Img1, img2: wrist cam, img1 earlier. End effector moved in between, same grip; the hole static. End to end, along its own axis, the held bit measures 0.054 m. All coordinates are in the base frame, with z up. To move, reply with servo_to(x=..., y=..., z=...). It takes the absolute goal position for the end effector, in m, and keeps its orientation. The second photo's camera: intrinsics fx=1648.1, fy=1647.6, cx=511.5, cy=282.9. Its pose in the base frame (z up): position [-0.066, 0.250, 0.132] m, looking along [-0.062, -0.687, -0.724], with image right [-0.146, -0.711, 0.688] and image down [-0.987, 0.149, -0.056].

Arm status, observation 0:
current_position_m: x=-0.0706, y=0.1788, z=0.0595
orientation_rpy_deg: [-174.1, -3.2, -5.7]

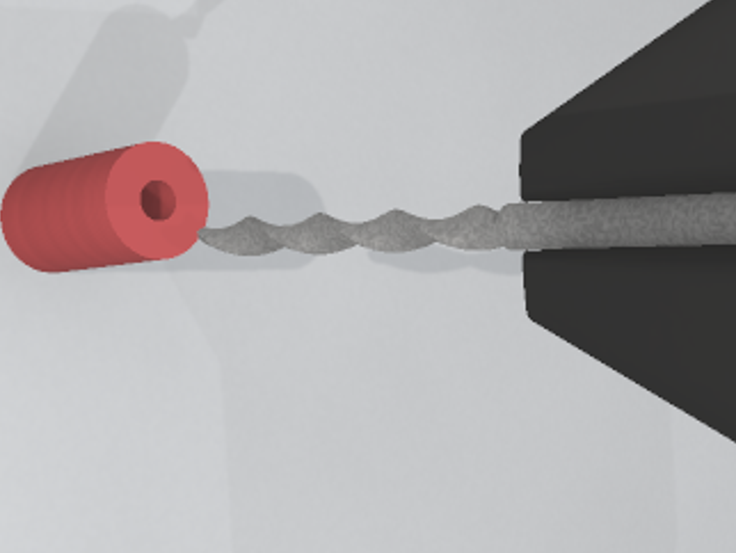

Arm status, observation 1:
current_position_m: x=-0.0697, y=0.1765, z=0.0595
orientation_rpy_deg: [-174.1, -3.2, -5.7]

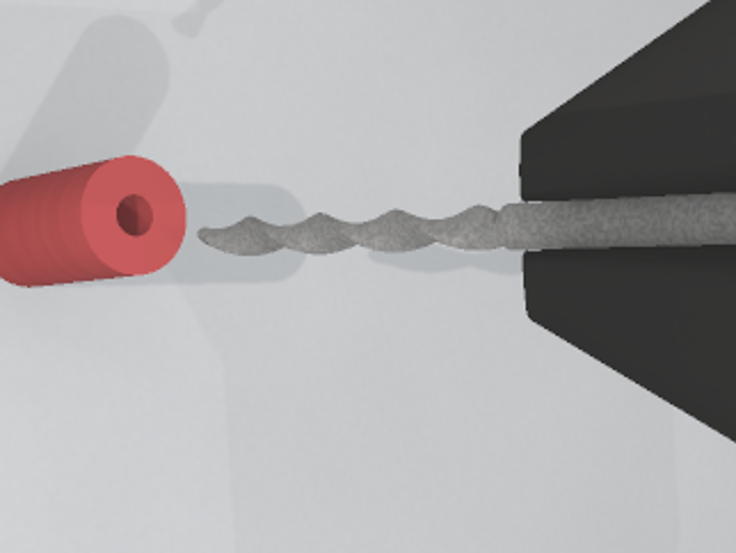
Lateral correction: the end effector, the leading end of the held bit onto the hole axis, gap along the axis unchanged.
servo_to(x=-0.0671, y=0.1783, z=0.0595)
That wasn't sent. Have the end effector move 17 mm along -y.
servo_to(x=-0.0697, y=0.1595, z=0.0595)
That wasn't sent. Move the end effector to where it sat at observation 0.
servo_to(x=-0.0706, y=0.1788, z=0.0595)
